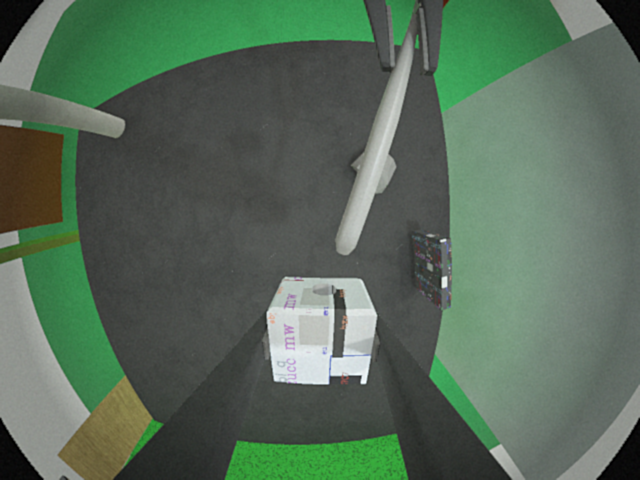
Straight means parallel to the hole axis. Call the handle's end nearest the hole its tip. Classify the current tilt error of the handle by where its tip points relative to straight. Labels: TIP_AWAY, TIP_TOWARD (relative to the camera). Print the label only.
TIP_AWAY
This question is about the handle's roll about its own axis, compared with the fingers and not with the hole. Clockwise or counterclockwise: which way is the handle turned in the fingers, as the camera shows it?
counterclockwise
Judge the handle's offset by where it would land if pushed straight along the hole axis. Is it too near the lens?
Yes
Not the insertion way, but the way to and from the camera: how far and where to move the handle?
4.1 mm farther from the camera
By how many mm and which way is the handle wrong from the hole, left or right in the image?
7.3 mm right
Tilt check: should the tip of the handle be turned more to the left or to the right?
right
